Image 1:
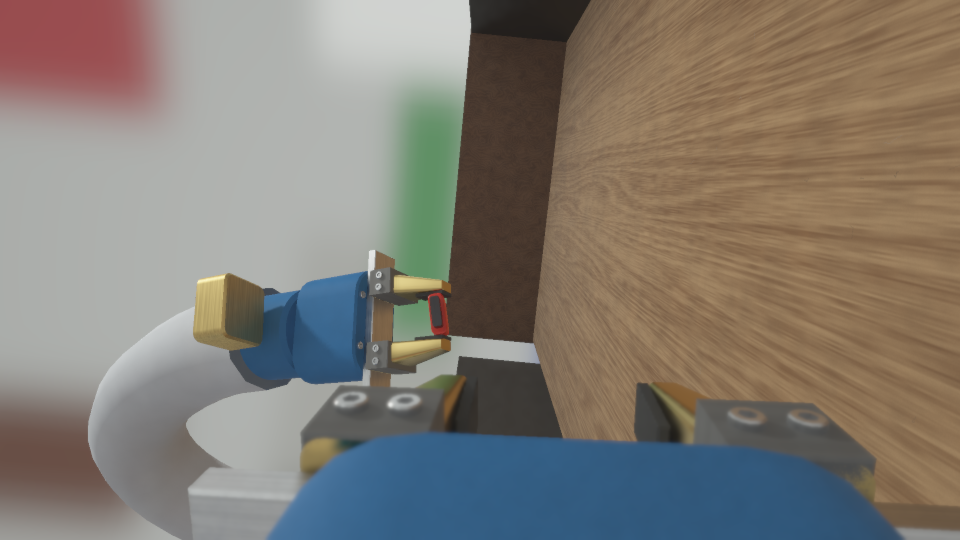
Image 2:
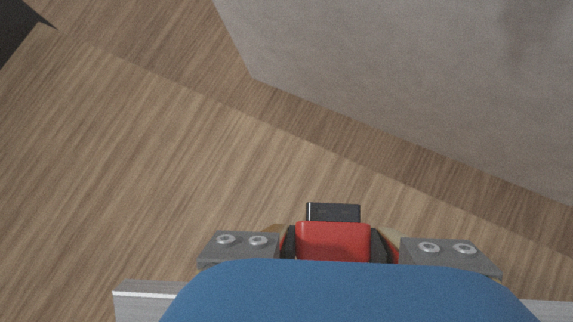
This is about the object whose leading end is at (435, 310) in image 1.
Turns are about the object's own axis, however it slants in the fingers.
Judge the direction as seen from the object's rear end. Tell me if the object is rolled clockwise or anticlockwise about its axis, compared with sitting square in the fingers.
clockwise
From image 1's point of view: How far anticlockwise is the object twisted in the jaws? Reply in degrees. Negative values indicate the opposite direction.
7
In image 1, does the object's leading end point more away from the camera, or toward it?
toward
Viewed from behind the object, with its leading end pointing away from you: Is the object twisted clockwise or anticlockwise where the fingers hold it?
clockwise
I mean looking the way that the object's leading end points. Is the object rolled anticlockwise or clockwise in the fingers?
clockwise
